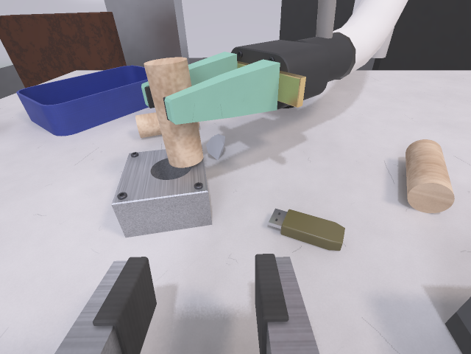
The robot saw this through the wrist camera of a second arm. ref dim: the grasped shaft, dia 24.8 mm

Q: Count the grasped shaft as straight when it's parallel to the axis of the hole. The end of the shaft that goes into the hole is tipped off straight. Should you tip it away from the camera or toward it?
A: away
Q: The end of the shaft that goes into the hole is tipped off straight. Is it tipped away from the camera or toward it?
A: toward
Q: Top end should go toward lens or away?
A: toward
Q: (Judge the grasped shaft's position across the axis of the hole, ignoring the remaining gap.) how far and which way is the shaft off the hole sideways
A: 11.3 mm right
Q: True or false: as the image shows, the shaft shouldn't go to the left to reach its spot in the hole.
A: False
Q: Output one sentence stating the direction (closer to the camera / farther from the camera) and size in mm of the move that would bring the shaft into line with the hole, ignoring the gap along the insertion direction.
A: Move it 5.7 mm closer to the camera.
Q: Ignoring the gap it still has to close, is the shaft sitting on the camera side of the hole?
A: No
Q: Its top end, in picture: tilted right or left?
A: left
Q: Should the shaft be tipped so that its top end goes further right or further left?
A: right
